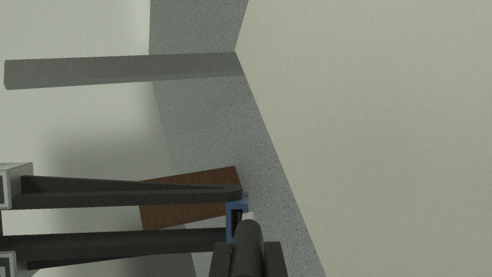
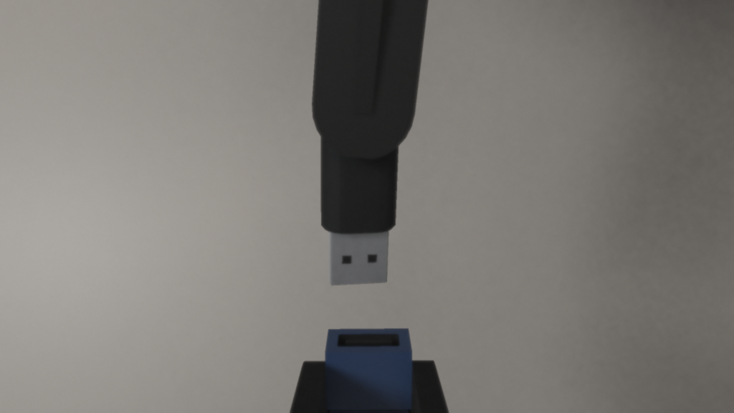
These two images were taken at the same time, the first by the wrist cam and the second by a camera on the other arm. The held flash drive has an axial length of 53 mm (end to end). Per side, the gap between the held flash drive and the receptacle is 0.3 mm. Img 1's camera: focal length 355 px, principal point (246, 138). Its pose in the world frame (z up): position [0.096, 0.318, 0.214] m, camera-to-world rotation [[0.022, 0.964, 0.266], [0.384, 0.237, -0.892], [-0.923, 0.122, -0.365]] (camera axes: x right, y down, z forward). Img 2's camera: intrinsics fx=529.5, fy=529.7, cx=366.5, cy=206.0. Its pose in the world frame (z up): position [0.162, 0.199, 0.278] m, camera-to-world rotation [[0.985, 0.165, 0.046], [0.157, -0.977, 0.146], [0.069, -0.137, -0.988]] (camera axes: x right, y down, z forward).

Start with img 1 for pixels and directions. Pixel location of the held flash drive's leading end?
(250, 226)
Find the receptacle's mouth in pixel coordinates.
(237, 223)
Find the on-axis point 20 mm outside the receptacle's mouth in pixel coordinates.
(234, 240)
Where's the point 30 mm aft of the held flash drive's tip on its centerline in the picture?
(248, 261)
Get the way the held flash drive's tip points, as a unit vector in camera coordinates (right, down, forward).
[0.04, -0.12, 0.99]
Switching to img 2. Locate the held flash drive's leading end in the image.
(357, 280)
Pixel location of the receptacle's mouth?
(368, 340)
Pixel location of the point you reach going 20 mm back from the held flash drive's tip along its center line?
(359, 188)
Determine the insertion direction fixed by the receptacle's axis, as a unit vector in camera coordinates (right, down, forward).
[0.01, 0.97, 0.26]
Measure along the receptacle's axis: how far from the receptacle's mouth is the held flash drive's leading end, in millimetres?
10.8 mm
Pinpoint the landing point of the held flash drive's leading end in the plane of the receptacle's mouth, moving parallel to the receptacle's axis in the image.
(358, 326)
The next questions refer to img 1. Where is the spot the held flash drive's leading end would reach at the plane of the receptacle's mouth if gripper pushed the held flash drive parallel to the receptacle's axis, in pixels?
(250, 218)
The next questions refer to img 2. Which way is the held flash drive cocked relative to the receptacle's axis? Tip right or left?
left
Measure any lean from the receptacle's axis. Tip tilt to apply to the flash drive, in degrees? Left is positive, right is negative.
-1.7°
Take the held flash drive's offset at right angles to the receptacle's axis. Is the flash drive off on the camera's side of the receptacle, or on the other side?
the other side
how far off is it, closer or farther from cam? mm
farther, 6.0 mm
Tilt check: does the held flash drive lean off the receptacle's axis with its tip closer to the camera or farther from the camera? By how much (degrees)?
farther, 1.3°
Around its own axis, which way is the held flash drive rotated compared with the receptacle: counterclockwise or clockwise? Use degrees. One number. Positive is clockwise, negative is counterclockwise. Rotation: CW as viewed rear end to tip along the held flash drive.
-9.6
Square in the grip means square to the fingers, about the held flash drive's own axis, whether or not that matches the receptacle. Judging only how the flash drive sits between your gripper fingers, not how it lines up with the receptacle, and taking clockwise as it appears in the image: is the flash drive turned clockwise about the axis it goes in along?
No
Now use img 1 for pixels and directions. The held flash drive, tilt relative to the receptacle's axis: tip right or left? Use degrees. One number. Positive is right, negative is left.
1.1
